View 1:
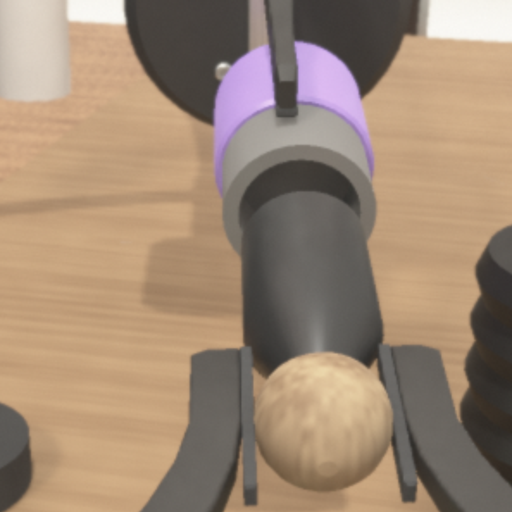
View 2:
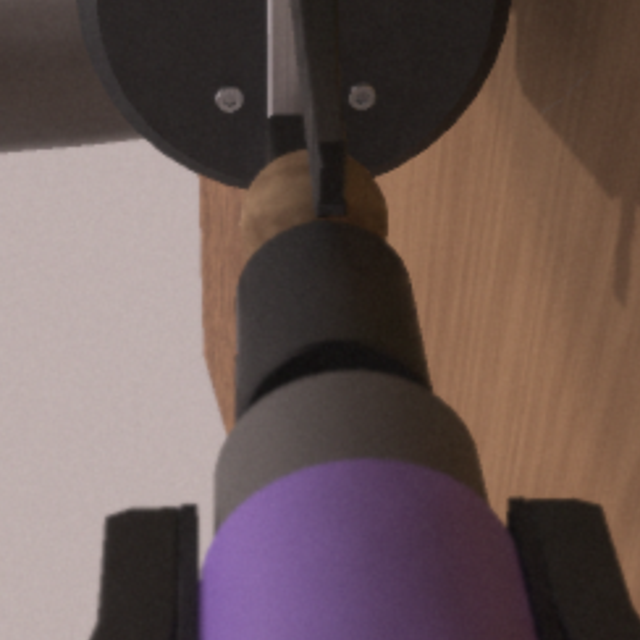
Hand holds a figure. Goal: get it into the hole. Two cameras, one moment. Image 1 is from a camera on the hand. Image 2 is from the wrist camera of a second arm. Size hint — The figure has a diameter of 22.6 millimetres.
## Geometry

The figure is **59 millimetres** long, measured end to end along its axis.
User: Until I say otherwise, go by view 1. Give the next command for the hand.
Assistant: It's lined up and straight, so slide it straight in.
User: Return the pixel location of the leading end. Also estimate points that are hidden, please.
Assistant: (303, 244)
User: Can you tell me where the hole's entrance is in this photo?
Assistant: (299, 214)
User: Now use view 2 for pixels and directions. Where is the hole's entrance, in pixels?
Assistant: (347, 484)
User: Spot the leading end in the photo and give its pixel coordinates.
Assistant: (338, 426)
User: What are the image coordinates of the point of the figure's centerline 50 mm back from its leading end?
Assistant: (314, 220)
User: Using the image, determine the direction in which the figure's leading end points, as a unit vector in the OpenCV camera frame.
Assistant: [0.04, 0.58, -0.81]
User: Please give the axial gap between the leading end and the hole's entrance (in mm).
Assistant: 11.3 mm
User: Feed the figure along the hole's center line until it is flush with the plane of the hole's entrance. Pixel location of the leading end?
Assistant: (345, 484)
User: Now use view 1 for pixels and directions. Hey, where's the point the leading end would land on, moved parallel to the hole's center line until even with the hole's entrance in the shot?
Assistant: (299, 213)
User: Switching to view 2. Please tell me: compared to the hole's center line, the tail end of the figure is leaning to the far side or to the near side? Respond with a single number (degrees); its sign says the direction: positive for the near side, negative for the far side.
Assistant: 0
